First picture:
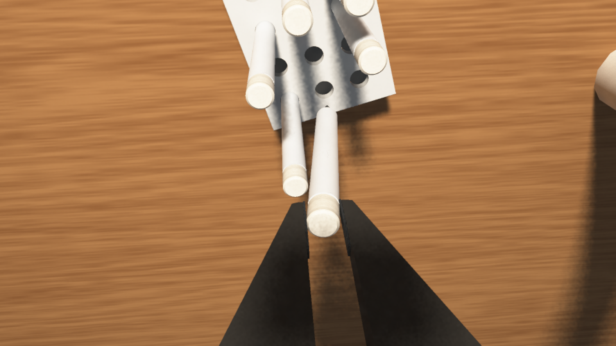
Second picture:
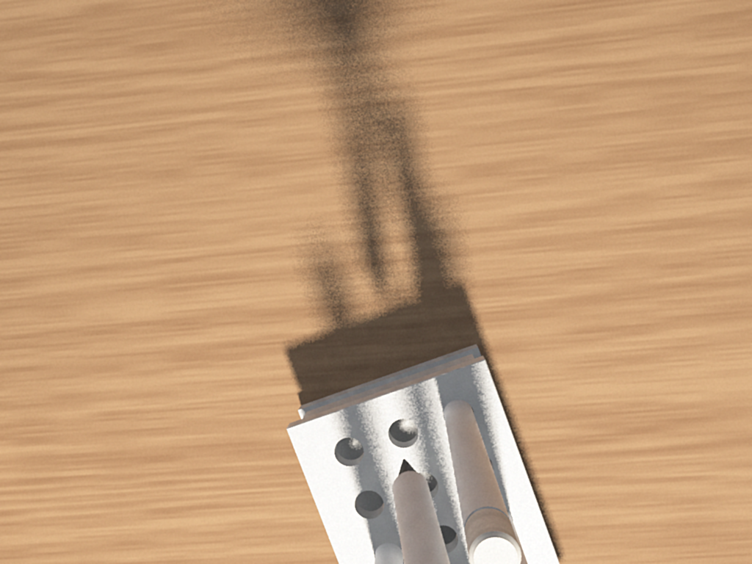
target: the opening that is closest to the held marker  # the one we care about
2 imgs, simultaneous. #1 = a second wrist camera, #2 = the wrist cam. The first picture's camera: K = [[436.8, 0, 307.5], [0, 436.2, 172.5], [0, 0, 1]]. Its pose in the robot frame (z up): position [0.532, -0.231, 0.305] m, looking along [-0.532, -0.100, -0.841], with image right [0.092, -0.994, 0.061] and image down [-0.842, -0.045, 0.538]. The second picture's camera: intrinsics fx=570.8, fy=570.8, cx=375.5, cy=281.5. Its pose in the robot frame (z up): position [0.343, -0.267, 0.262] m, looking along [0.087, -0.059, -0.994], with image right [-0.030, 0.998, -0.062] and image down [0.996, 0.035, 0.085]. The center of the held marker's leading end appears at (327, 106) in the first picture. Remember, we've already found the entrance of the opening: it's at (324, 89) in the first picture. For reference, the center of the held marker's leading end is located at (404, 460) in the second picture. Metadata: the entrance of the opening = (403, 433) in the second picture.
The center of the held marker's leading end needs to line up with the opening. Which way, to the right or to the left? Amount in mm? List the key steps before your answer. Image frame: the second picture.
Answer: Leading end at (404, 460), opening at (403, 433)
Gap along the axis ≈ 27.1 mm
Pushed straight in, it lands at (405, 434)
Its miss has a component of 1.9 px to the right
Scale that way ≈ 2.43 px/mm
Offset = 1.9 / 2.43 = 0.8 mm
So: 0.8 mm left
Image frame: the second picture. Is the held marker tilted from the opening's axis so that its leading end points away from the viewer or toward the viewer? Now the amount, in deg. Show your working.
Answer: Leading end at (404, 460)
50 mm back along its center line: (422, 544)
If it were straight, that would be at (401, 531)
The difference has a component of 13.2 px away from the viewer
At about 3.43 px/mm, that's 13.2 / 3.43 = 3.8 mm
Its rear end leans asin(3.8 / 50) = 4° that way, so its leading end points toward the viewer
So: 4 deg toward
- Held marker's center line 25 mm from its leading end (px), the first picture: (326, 120)
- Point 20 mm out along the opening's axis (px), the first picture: (327, 101)
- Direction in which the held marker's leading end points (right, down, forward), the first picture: [0.05, -0.46, 0.89]
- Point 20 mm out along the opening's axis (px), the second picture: (402, 451)
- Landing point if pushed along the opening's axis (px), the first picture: (323, 89)
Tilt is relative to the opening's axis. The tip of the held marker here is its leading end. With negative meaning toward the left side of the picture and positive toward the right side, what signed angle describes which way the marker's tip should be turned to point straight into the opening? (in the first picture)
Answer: -5°
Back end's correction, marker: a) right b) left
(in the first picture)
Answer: a
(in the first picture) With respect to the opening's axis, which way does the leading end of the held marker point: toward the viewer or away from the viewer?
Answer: Away
